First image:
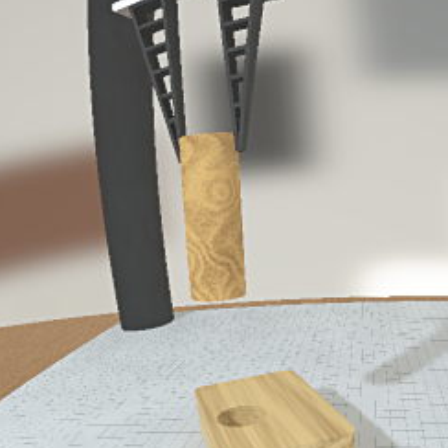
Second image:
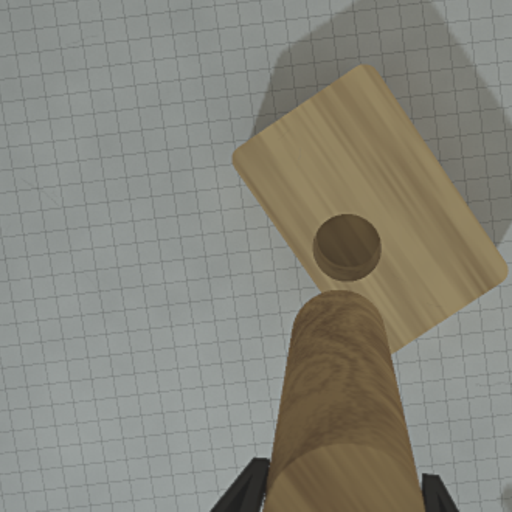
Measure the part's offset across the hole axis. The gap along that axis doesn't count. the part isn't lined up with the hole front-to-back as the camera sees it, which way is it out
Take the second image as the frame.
back, away from the camera
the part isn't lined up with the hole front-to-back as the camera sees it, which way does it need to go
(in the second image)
forward, toward the camera
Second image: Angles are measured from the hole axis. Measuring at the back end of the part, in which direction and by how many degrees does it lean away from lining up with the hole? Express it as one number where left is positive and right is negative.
-3.0°
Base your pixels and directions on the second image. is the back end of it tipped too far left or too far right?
right
